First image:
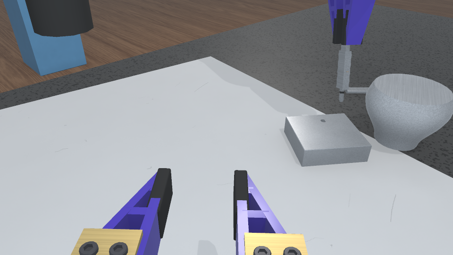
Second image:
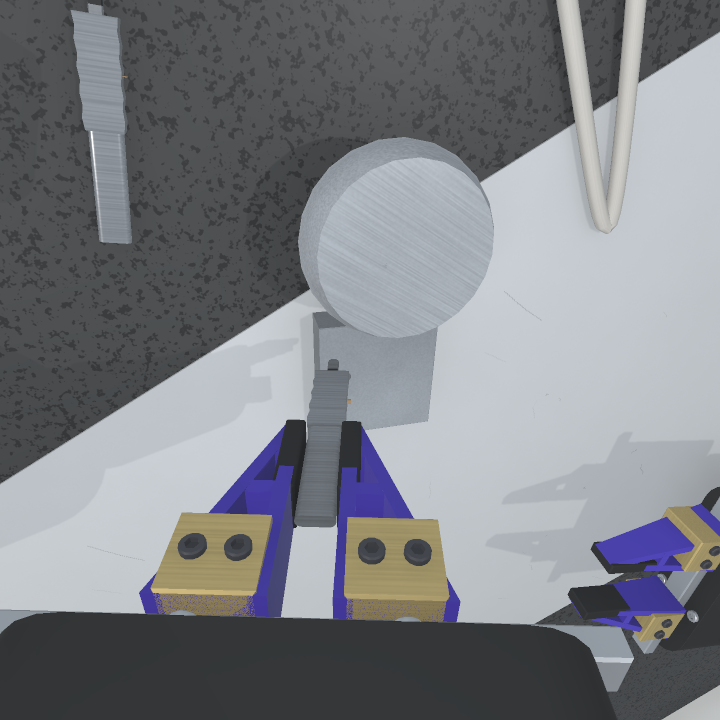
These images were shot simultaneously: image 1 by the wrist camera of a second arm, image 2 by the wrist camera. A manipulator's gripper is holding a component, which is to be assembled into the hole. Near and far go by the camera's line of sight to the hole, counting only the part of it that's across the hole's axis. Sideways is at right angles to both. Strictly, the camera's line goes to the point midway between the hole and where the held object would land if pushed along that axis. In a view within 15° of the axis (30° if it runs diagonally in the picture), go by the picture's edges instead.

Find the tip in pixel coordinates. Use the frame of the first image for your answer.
(341, 101)
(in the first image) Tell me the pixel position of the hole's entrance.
(323, 120)
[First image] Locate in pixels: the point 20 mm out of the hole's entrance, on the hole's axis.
(328, 96)
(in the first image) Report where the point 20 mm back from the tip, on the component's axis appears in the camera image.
(343, 74)
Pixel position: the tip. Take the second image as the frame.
(333, 360)
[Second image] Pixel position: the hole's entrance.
(345, 376)
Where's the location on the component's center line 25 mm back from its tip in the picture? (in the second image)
(328, 405)
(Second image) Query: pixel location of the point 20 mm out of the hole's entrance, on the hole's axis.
(358, 408)
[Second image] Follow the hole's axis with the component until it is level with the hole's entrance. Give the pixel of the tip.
(327, 344)
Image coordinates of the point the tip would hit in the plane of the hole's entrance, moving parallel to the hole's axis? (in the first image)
(338, 115)
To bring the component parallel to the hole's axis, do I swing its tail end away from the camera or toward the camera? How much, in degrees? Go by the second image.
Away, 5 degrees
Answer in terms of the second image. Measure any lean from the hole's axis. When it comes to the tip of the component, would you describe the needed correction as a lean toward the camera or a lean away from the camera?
Toward
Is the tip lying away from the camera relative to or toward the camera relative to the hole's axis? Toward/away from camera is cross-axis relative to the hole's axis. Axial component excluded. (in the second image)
Toward
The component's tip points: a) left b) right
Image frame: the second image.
b
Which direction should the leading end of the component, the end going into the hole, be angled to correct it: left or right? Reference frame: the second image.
left
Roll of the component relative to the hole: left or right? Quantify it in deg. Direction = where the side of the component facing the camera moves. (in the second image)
Can't tell exactly from this view: somewhere between 26 degrees left and 4 degrees right. A closer look or another angle would help.
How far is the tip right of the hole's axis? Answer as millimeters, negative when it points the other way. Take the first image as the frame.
+9.6
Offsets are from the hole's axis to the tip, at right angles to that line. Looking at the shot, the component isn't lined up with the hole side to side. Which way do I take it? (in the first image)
Left
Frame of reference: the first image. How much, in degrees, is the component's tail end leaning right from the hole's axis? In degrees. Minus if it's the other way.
-7
